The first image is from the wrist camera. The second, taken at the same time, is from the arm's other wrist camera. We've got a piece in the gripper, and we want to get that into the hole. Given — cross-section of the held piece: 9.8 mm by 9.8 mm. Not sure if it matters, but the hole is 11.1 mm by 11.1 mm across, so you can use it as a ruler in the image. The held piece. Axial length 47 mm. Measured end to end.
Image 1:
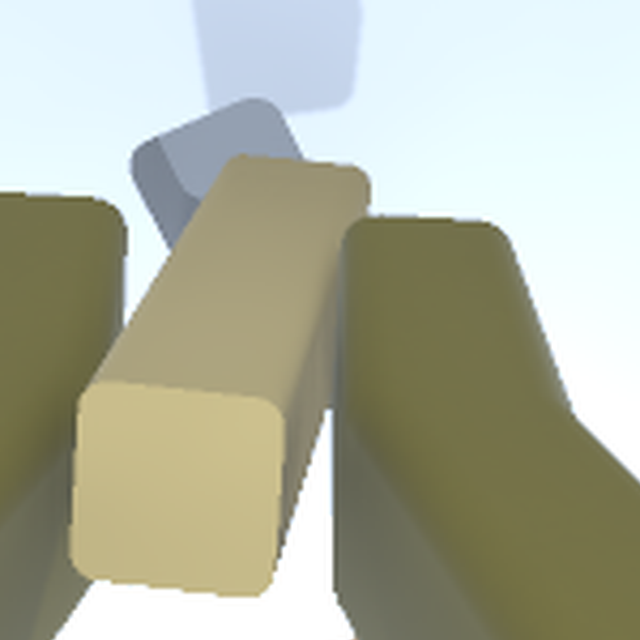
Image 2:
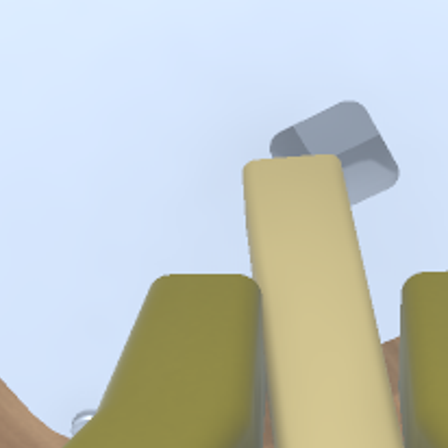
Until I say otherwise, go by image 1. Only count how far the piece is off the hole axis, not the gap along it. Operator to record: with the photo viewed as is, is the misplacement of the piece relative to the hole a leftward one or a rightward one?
Rightward

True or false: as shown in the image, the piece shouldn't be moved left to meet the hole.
False

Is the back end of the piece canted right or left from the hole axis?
left

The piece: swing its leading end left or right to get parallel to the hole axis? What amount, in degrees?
7° left

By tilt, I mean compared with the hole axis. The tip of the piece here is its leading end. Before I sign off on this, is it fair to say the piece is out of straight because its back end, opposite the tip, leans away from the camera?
No

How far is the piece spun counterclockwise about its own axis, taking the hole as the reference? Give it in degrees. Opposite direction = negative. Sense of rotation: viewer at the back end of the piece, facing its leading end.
-28

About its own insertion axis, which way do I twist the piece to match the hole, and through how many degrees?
Counterclockwise, through 28 degrees.
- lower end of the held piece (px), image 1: (292, 233)
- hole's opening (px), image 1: (228, 190)
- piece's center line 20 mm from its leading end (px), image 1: (252, 322)
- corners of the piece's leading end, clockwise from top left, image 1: (222, 152), (372, 166), (362, 314), (213, 298)
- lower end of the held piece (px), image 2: (292, 196)
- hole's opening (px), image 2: (334, 161)
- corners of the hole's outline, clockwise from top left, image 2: (262, 140), (357, 93), (406, 180), (314, 223)
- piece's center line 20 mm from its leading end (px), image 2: (317, 338)
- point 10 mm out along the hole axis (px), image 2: (334, 209)
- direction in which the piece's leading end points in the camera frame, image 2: [-0.14, -0.74, 0.66]
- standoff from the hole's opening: 6.9 mm
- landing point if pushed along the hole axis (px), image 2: (295, 163)
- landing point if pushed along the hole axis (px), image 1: (290, 189)

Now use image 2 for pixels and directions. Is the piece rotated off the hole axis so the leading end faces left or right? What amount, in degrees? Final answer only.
9° left
